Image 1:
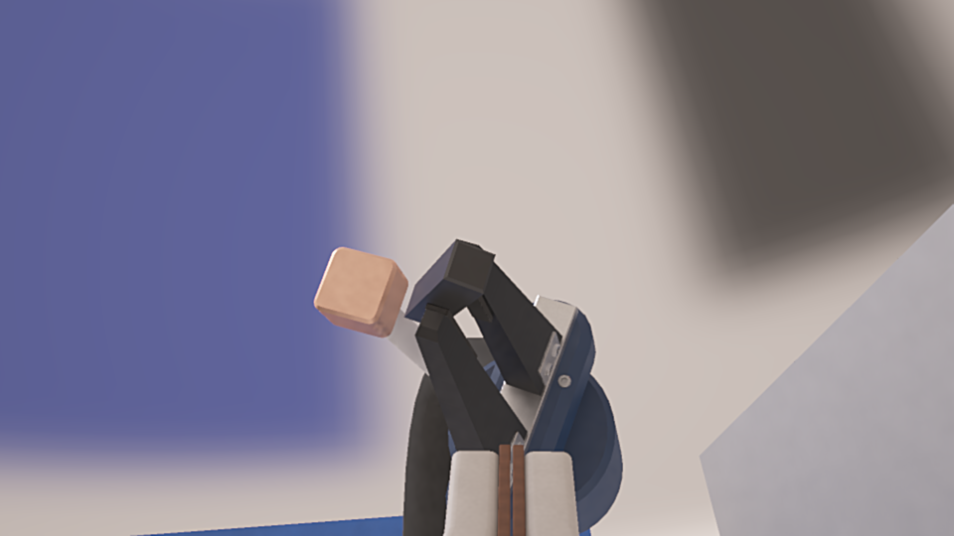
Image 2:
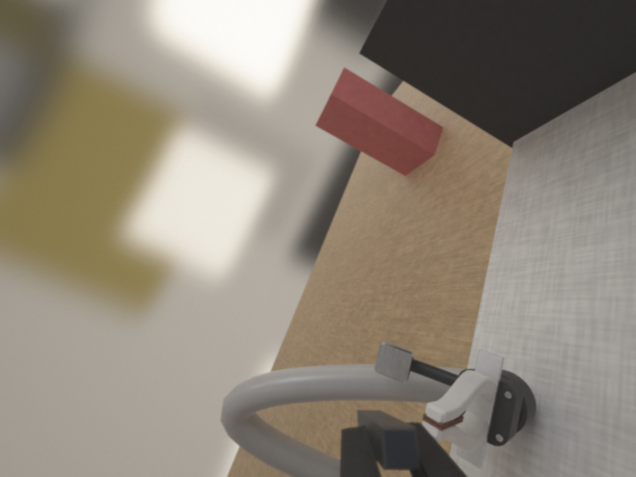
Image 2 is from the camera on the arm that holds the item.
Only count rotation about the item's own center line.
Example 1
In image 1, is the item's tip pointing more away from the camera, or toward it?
Toward
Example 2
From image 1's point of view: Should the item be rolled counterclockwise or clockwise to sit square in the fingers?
Clockwise
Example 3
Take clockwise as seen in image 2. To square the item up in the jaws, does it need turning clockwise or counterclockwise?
Counterclockwise
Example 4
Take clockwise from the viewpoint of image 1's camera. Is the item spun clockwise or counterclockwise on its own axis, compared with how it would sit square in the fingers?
Counterclockwise
